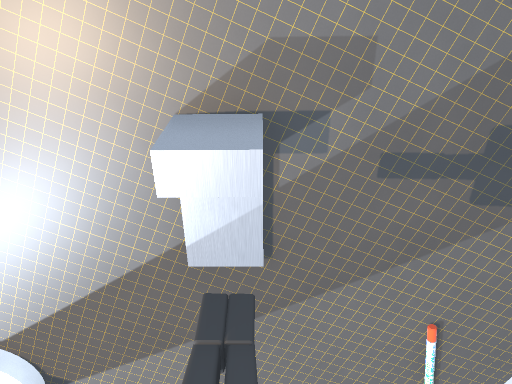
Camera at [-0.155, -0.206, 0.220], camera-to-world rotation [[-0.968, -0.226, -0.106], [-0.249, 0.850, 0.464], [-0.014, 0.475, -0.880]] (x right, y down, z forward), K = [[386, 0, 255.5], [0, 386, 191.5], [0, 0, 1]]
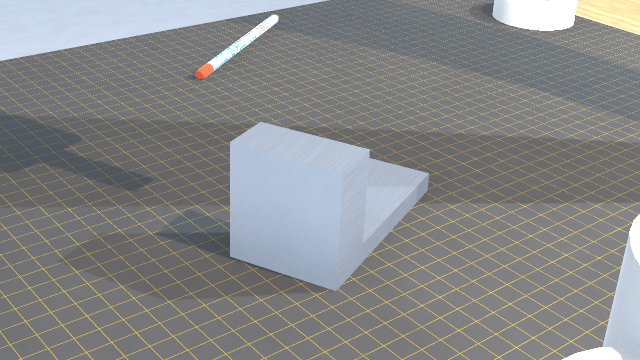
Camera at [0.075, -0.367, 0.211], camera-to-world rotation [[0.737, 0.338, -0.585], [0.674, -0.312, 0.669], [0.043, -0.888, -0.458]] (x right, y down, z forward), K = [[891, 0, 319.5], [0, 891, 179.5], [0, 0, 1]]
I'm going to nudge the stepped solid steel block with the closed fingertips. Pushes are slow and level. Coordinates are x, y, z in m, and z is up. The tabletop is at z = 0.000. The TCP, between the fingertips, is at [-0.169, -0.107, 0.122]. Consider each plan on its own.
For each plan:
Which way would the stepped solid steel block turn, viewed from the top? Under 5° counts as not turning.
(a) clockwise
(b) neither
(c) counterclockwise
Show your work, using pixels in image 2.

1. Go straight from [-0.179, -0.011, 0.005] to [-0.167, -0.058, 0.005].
Center of mass: [317, 203]
Path: [400, 154] to [362, 190]
Looking along the push, its line passes 0.001 m left of the center of mass.
That leaves almost no lever to turn it.
Answer: b

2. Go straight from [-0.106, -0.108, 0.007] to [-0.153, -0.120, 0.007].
Center of mass: [317, 203]
Path: [398, 274] to [295, 242]
Looking along the push, its line passes 0.017 m left of the center of mass.
Pushing on the left turns it clockwise.
Answer: a

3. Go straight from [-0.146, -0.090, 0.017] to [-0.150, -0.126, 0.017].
Center of mass: [317, 203]
Path: [353, 206] to [293, 230]
Looking along the push, its line passes 0.008 m left of the center of mass.
Pushing on the left turns it clockwise.
Answer: a

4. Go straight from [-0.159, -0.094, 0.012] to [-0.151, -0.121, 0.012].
Center of mass: [317, 203]
Path: [326, 207] to [298, 233]
The line of the push goes through the center of mass.
That leaves almost no lever to turn it.
Answer: b

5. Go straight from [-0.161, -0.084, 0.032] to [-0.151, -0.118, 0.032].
Center of mass: [317, 203]
Path: [340, 161] to [304, 192]
The line of the push goes through the center of mass.
That leaves almost no lever to turn it.
Answer: b

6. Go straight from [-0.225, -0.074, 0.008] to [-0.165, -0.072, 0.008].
Center of mass: [317, 203]
Path: [256, 157] to [347, 196]
Looking along the push, its line passes 0.033 m left of the center of mass.
Pushing on the left turns it clockwise.
Answer: a

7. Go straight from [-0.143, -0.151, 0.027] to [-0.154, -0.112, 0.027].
Center of mass: [317, 203]
Path: [261, 236] to [309, 195]
The line of the push goes through the center of mass.
That leaves almost no lever to turn it.
Answer: b

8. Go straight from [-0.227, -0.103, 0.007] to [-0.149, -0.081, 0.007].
Center of mass: [317, 203]
Path: [213, 173] to [360, 214]
Looking along the push, its line passes 0.021 m left of the center of mass.
Pushing on the left turns it clockwise.
Answer: a
